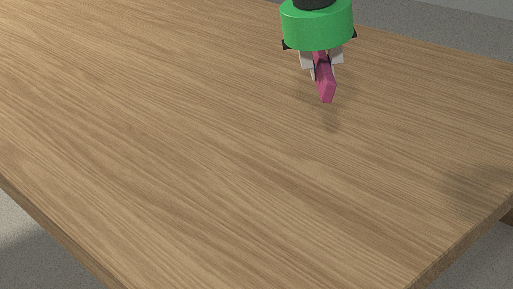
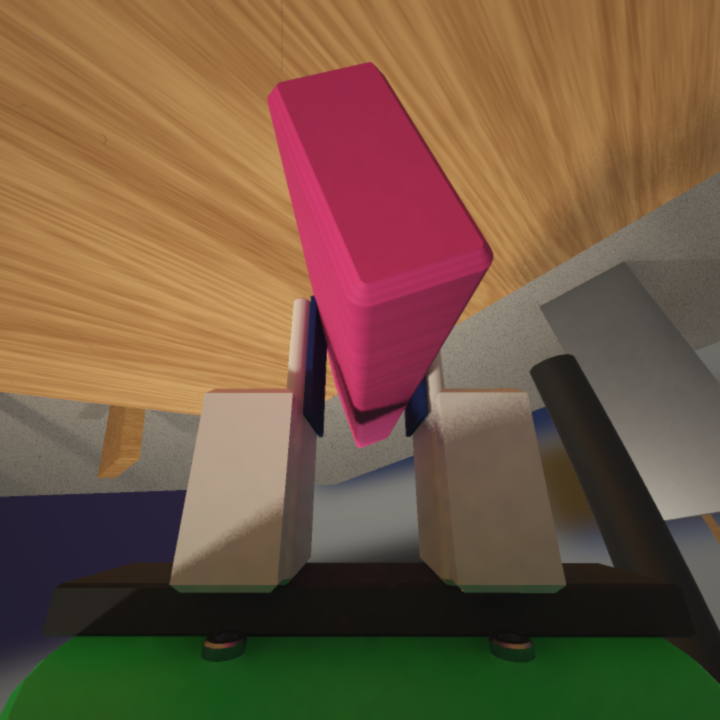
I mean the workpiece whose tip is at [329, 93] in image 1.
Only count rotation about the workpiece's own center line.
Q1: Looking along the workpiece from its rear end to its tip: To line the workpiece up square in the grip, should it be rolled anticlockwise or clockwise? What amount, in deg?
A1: Clockwise, 20°
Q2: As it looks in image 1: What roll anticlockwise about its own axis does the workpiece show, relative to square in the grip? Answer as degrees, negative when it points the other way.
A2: -20
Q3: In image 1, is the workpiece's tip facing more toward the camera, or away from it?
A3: Toward
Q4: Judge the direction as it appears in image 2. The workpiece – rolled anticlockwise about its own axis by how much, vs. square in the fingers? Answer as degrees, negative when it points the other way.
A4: 20
